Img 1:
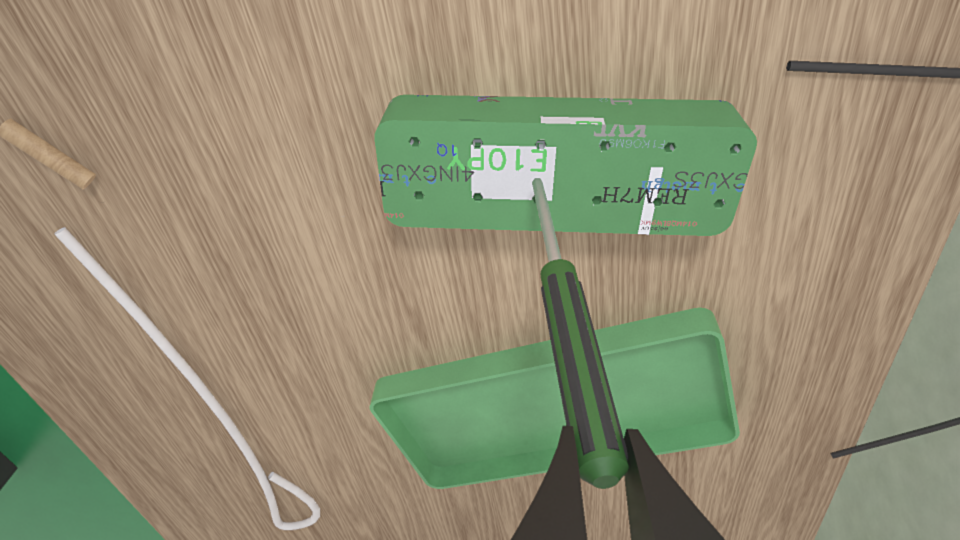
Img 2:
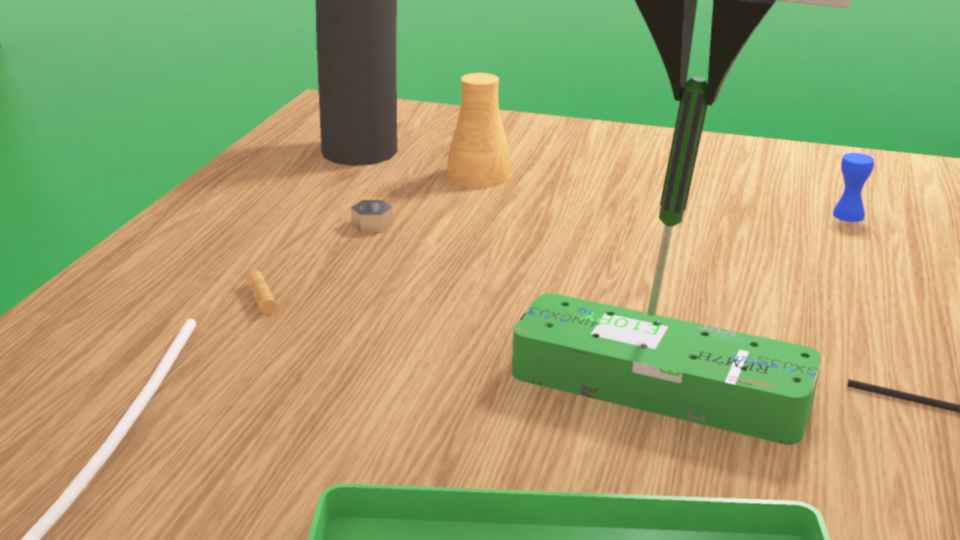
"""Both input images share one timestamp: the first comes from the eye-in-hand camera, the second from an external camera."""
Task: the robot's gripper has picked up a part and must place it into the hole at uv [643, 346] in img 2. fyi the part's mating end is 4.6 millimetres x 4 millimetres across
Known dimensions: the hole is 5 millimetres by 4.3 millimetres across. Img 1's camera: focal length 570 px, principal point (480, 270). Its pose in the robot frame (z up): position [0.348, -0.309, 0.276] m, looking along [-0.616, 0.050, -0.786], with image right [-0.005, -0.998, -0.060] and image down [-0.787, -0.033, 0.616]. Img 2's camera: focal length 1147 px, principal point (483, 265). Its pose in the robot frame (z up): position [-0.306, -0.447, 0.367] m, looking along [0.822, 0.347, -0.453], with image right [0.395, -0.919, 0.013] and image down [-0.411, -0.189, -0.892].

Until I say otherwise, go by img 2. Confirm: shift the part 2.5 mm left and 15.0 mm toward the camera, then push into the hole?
Not yet. Tilt the part's tail end 5 degrees left and 3 degrees away from the camera, pivoting on its leading end. Then make that move, and push it straight in.
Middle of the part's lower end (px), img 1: (537, 181)
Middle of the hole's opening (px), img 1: (537, 199)
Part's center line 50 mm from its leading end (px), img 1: (554, 255)
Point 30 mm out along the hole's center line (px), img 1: (538, 236)
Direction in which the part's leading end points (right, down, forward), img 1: [-0.04, -0.64, 0.77]
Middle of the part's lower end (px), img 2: (650, 314)
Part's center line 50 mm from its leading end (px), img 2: (667, 234)
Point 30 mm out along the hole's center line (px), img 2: (647, 296)
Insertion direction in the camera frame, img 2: [-0.01, 0.89, 0.45]
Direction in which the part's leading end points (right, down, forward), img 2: [-0.09, 0.85, 0.51]
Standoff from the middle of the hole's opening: 11.4 mm
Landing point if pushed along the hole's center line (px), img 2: (649, 332)
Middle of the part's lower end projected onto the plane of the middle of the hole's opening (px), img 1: (536, 168)
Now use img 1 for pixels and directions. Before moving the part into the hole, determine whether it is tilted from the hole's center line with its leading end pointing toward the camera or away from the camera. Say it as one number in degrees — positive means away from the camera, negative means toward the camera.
-2
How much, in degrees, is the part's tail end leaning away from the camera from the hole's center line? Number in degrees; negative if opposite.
2
